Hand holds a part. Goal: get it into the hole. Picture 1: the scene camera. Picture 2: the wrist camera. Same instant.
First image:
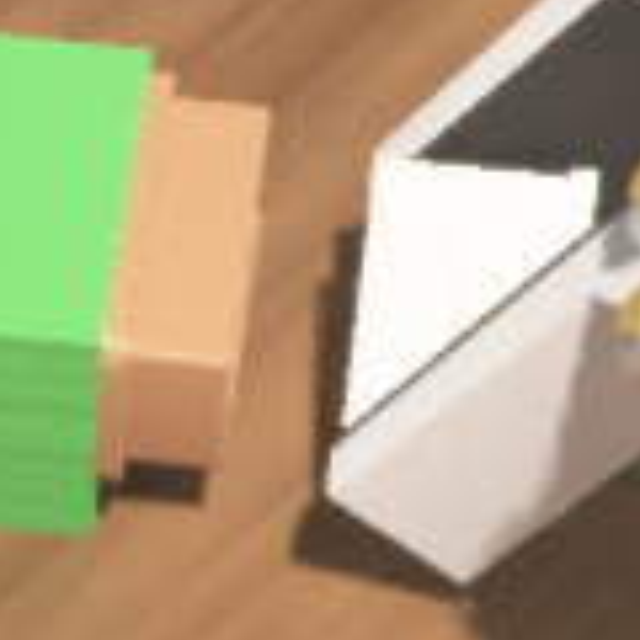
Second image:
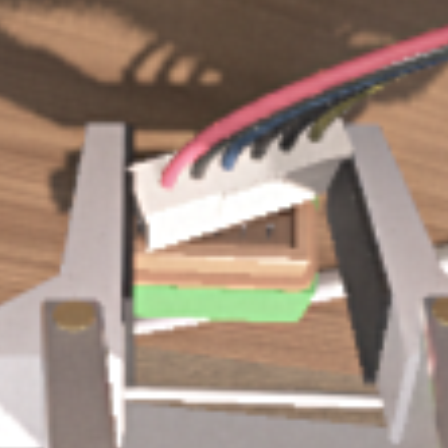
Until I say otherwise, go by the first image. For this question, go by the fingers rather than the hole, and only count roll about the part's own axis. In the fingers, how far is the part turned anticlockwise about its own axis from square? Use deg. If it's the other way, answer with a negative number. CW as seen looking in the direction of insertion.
18
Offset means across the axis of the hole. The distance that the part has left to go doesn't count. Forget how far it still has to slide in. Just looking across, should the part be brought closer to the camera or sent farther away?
farther away
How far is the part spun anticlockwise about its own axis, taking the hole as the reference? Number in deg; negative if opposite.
21
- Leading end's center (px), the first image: [357, 326]
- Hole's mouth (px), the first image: [247, 286]
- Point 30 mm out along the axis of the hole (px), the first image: [608, 323]
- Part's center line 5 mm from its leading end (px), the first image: [417, 333]
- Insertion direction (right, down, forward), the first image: [-0.99, -0.11, 0.06]
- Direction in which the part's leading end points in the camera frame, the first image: [-0.99, -0.11, 0.06]
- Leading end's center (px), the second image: [231, 201]
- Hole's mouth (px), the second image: [205, 221]
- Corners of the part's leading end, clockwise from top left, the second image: [134, 209], [310, 153], [326, 193], [148, 251]
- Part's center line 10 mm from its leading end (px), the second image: [236, 179]
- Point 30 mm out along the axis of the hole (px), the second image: [219, 154]
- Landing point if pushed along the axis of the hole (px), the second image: [226, 219]
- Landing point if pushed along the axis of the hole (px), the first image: [242, 315]
